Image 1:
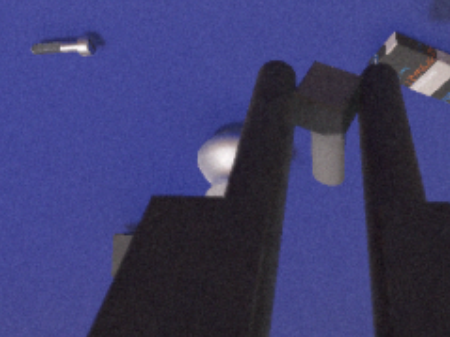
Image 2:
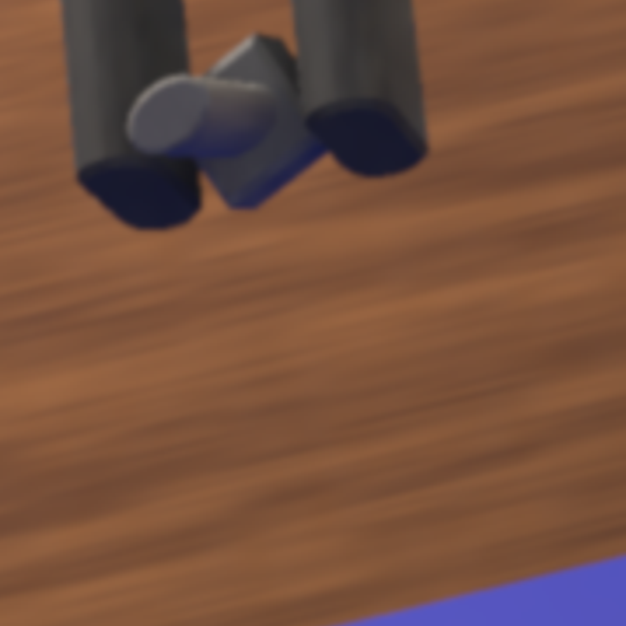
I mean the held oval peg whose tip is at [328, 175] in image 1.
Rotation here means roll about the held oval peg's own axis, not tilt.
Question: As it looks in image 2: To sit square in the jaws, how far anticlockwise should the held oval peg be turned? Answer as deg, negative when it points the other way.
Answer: -23.8
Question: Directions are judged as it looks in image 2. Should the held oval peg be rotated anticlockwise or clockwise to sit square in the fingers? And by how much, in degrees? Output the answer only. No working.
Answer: Clockwise, 23.8 deg
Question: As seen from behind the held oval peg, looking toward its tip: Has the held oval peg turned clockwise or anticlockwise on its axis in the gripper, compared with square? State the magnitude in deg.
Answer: Clockwise, 23.8 deg
